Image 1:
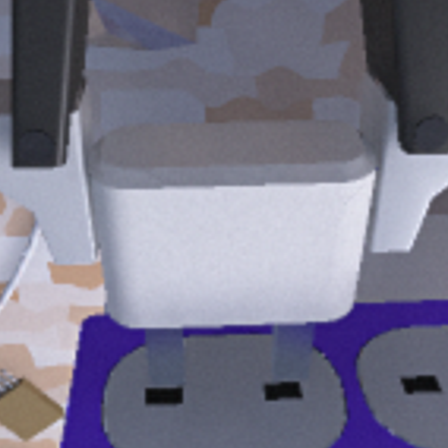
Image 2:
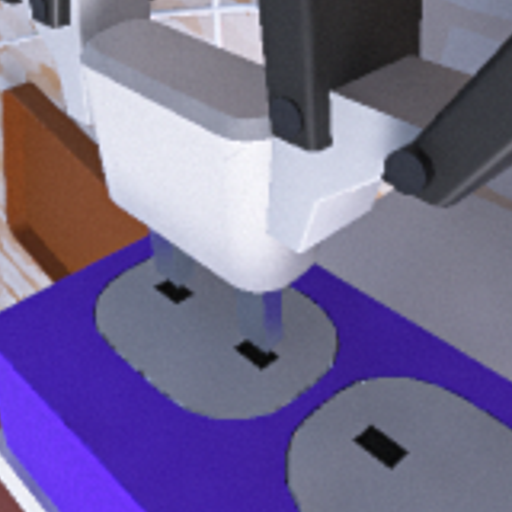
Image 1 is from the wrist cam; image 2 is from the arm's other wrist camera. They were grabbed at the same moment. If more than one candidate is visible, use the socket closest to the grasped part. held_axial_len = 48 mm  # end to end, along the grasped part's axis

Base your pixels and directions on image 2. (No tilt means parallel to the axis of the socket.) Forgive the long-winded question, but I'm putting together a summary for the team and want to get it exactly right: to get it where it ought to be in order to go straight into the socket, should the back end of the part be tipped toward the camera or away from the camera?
Away
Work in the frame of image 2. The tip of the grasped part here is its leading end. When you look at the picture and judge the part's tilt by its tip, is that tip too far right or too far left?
The tip is too far right.
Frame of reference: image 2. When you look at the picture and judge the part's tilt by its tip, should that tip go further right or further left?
The tip should go further left.
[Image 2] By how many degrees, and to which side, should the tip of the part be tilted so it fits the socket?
5° to the left
